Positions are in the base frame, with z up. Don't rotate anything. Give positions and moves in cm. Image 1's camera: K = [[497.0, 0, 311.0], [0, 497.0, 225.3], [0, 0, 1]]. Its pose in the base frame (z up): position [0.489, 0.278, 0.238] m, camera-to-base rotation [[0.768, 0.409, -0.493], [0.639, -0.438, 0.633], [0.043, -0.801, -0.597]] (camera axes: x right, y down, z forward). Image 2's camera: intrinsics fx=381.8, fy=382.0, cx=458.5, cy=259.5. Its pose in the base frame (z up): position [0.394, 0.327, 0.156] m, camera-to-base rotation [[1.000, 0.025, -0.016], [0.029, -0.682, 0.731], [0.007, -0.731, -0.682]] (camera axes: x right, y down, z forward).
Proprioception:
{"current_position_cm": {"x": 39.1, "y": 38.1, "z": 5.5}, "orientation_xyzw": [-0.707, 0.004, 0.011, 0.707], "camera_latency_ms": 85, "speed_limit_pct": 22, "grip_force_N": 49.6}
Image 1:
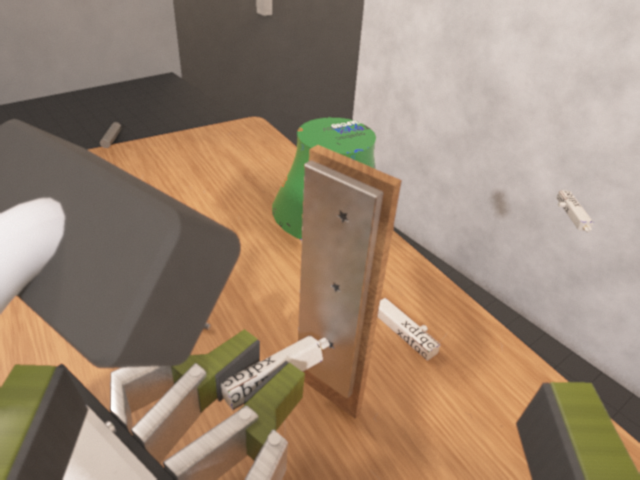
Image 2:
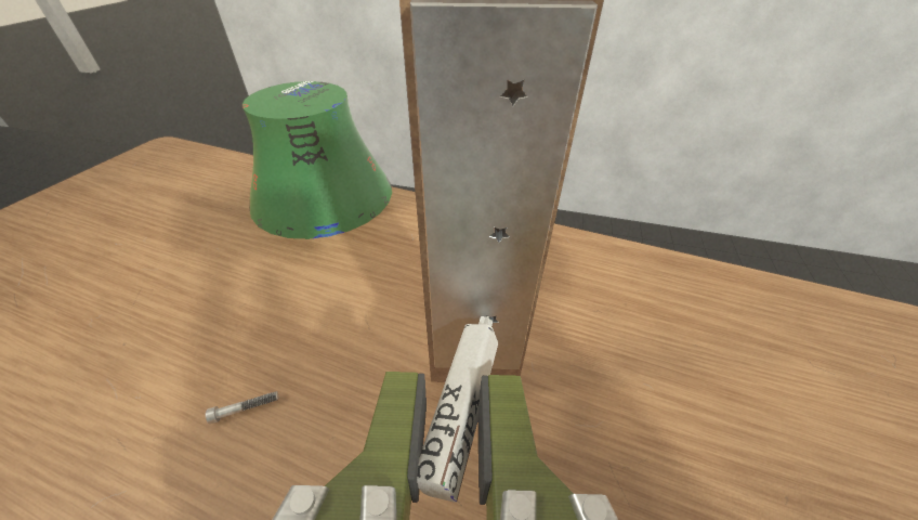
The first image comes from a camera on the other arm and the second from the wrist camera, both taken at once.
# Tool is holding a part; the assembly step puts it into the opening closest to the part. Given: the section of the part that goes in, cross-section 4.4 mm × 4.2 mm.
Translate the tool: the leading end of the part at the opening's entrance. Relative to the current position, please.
{"x": 0.2, "y": 0.1, "z": -0.1}
